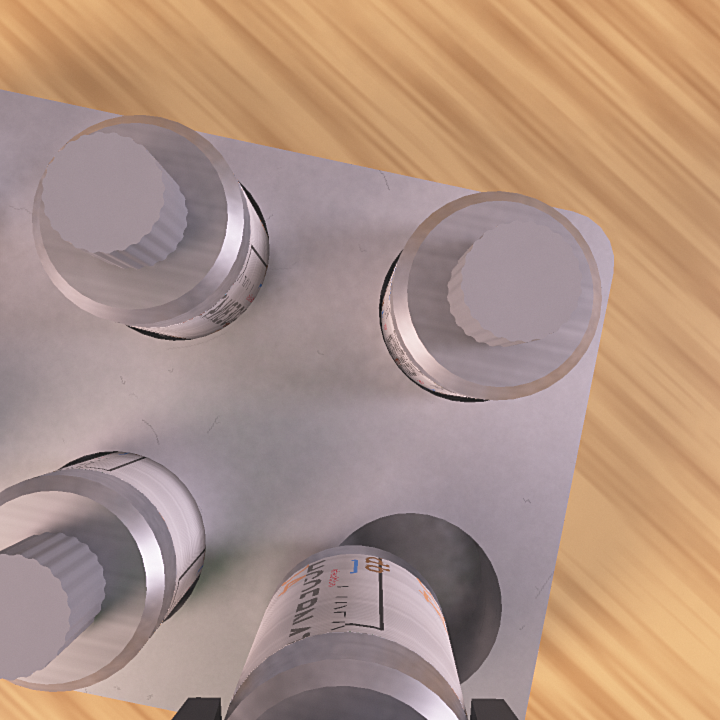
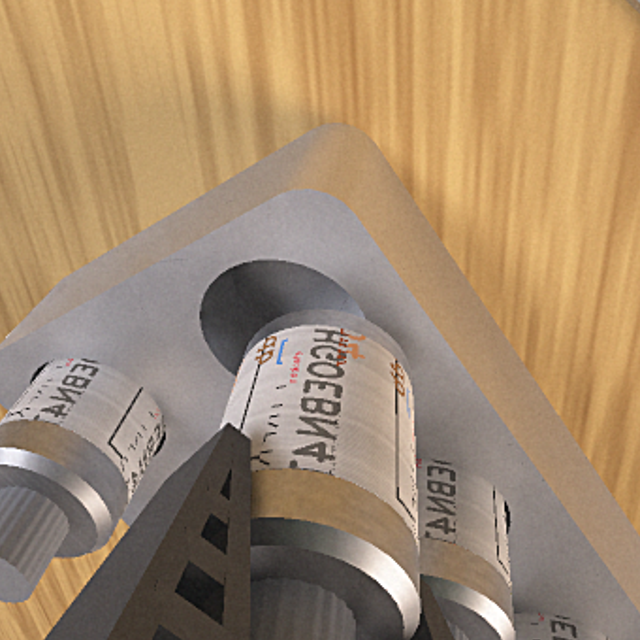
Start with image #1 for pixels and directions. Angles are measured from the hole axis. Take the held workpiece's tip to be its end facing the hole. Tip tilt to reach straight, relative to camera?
4° away from the camera.

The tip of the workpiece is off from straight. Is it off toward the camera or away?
toward

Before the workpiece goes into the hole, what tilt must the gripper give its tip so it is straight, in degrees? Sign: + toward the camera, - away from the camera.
-4°

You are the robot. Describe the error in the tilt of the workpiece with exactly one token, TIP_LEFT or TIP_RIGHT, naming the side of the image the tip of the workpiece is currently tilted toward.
TIP_RIGHT

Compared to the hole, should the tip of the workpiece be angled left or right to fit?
Left.

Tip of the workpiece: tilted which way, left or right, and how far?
3° to the right

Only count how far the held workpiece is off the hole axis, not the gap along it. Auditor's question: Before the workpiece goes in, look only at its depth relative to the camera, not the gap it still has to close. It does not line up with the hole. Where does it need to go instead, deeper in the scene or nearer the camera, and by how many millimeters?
Nearer the camera, 1.5 mm

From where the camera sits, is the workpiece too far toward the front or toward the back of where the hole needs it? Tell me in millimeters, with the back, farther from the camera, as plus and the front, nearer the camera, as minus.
+1.5 mm

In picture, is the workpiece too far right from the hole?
No

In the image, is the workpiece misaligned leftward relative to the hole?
Yes

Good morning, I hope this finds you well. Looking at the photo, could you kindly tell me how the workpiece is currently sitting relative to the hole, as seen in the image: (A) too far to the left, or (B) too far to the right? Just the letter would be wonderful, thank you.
A
